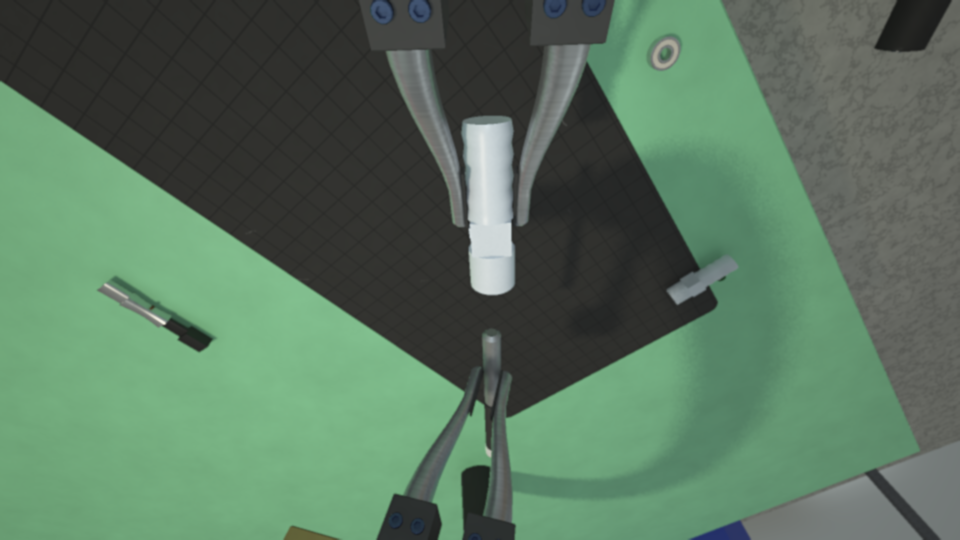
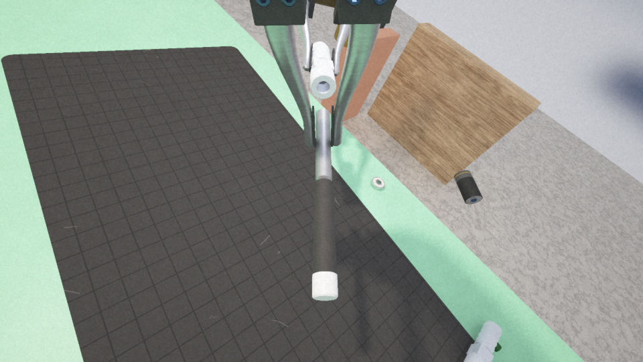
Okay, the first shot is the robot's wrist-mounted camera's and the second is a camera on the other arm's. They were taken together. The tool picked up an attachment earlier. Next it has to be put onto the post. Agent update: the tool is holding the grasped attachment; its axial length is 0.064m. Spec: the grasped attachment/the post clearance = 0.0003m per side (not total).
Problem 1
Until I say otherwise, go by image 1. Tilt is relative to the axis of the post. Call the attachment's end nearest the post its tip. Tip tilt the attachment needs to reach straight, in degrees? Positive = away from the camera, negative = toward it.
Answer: +7°
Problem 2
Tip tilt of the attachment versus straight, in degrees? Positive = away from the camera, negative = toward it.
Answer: -7°
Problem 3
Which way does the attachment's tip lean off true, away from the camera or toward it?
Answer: Toward
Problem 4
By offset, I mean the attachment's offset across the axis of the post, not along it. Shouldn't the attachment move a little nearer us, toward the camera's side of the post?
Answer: Yes
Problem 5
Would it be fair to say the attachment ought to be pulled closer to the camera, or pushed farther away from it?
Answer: pulled
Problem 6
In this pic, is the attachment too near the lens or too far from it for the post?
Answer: Too far
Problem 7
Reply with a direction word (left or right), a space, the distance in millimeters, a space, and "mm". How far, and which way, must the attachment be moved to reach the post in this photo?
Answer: left 1 mm
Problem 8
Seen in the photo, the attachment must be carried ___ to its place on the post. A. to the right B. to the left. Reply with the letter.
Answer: B
